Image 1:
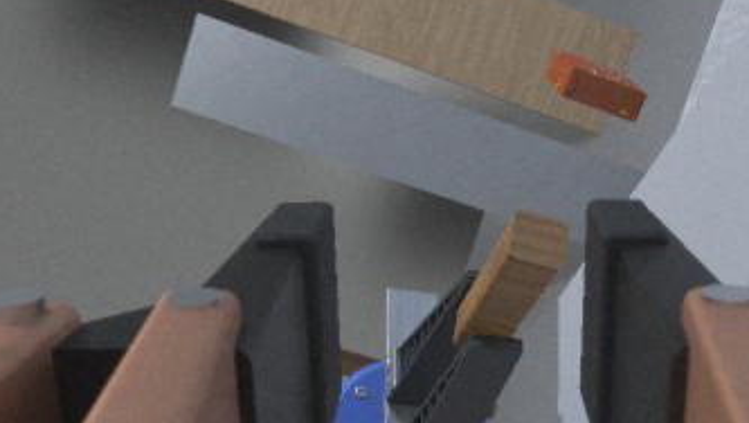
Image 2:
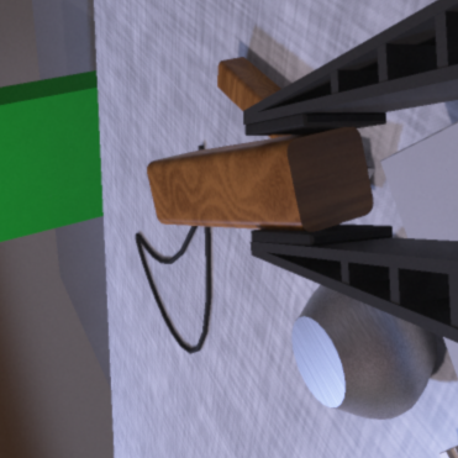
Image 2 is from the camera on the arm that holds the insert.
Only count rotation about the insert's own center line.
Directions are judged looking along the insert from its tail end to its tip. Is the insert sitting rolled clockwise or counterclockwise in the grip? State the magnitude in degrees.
counterclockwise, 10.0°
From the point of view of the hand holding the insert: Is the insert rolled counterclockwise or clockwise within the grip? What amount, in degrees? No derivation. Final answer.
counterclockwise, 10.0°
